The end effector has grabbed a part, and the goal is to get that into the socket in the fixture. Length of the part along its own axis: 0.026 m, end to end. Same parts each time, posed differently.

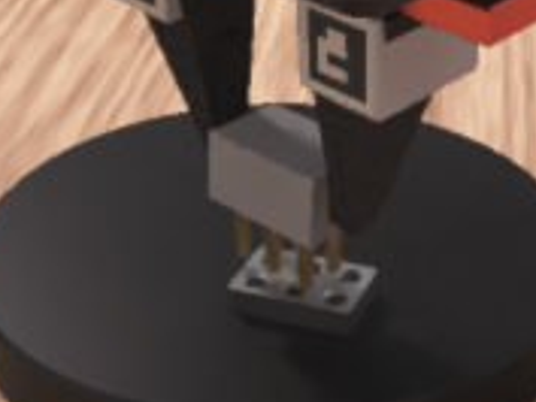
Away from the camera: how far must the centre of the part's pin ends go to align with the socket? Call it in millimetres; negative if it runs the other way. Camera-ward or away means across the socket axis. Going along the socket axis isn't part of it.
-3.1
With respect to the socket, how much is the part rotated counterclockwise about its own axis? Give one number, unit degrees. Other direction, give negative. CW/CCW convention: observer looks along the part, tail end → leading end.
-20
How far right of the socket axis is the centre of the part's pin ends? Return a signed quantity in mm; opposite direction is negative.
-2.9
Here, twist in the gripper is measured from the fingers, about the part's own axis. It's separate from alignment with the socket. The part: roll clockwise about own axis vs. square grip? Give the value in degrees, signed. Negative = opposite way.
-4
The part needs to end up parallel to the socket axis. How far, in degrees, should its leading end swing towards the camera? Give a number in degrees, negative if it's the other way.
1
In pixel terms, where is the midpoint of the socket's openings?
[303, 278]

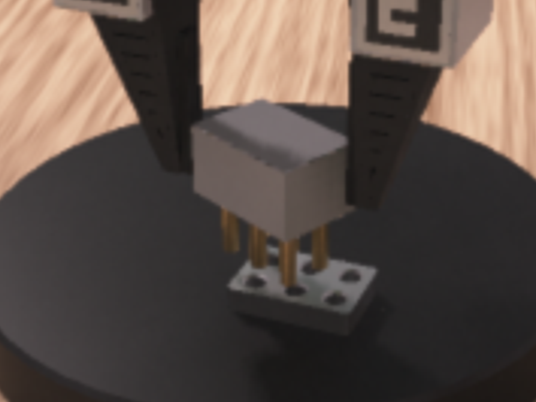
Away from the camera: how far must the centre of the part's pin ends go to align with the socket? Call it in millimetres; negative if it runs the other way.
-0.9
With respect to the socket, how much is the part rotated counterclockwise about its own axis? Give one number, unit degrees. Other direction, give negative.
-26
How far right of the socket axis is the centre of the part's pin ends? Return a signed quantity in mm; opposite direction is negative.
-5.1
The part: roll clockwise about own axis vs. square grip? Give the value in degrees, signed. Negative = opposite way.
26
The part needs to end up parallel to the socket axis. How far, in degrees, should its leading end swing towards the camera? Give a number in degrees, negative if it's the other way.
0
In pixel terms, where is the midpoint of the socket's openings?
[303, 278]

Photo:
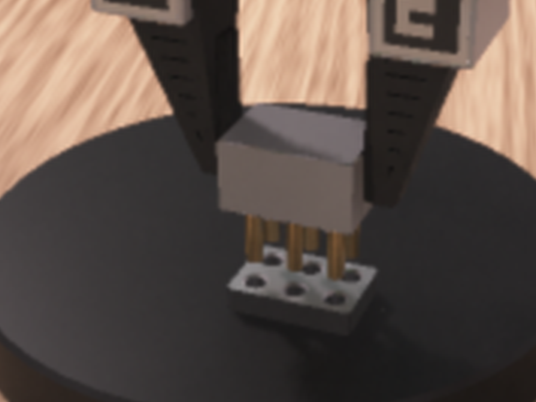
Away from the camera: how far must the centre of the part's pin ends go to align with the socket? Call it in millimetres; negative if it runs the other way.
0.0
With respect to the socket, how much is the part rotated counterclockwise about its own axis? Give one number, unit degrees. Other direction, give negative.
0
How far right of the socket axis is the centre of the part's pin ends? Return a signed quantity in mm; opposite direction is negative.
0.0
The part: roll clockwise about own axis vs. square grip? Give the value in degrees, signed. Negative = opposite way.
0
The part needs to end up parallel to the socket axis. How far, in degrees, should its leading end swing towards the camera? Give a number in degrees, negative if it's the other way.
0
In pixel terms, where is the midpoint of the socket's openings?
[303, 278]

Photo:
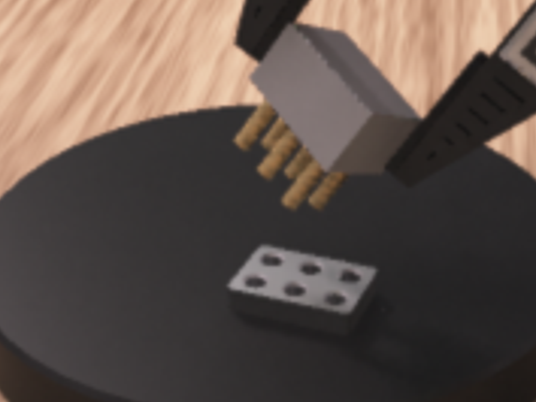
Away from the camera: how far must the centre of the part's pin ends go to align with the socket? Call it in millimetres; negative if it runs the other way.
-11.4
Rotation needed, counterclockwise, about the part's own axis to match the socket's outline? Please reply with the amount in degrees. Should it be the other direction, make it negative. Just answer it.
25
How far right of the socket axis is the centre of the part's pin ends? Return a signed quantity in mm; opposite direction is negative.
-4.3
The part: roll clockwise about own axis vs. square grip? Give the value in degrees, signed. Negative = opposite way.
25
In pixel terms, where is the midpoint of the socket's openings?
[303, 278]
